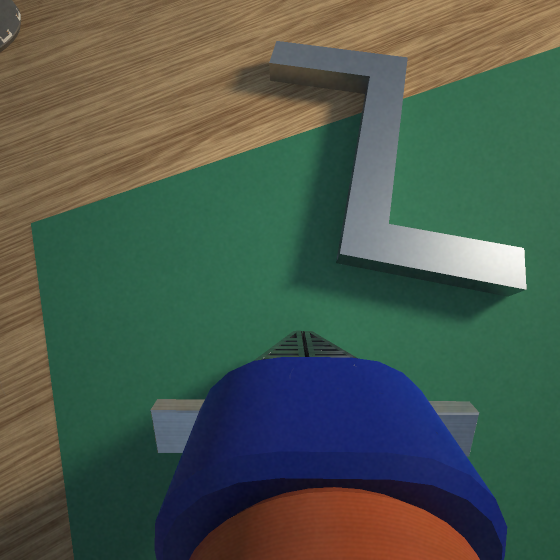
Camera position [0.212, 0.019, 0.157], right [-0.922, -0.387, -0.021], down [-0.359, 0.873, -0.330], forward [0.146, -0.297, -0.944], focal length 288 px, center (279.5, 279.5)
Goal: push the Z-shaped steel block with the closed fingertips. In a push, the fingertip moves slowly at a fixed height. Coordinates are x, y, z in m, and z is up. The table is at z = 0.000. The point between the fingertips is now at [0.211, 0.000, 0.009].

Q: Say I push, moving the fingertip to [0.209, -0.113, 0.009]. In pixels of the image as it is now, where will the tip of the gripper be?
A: [372, 175]

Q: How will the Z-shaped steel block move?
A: It slides along with almost no turn.

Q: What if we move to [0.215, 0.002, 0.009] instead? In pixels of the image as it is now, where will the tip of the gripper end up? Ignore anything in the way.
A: [295, 345]
